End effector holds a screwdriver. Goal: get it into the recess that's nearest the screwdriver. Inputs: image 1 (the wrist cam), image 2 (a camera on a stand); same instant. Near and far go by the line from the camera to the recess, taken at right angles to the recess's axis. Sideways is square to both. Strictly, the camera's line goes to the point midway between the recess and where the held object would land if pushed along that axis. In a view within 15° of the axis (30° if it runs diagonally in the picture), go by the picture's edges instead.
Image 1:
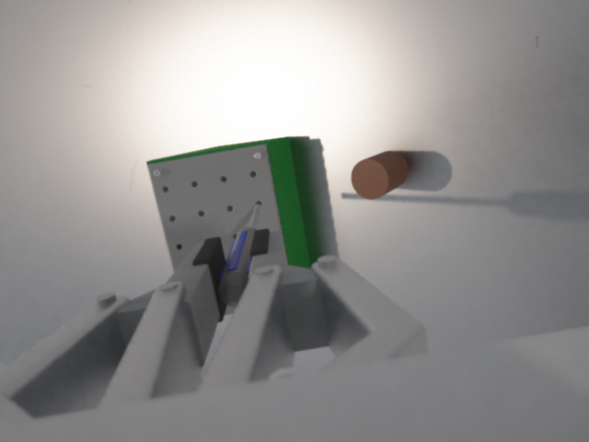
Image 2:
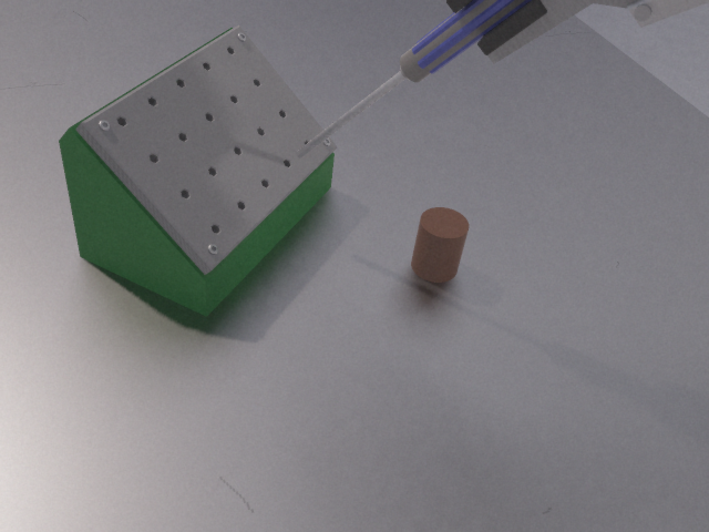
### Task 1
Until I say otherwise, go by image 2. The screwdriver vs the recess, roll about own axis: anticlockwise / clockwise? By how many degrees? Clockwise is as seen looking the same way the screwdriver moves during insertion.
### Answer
Unclear from this view: probably between 31 degrees clockwise and 9 degrees anticlockwise. A closer look or another angle would help.

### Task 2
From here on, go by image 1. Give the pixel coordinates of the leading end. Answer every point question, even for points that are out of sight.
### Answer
[258, 206]

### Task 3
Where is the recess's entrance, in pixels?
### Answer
[258, 203]

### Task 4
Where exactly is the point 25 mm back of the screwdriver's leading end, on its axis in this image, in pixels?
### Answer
[255, 216]

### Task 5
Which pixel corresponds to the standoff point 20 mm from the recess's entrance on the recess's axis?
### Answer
[257, 211]

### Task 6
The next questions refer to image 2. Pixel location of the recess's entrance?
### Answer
[287, 163]

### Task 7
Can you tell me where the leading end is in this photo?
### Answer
[298, 154]

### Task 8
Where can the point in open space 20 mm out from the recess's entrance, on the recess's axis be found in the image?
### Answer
[315, 141]

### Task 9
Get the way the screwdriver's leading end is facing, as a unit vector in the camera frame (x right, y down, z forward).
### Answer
[-0.63, 0.34, 0.70]

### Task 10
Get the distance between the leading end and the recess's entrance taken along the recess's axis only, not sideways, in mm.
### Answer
8.1 mm

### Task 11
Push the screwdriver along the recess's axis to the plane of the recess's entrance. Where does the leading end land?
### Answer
[287, 163]

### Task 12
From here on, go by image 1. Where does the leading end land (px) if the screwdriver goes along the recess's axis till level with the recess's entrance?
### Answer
[258, 204]
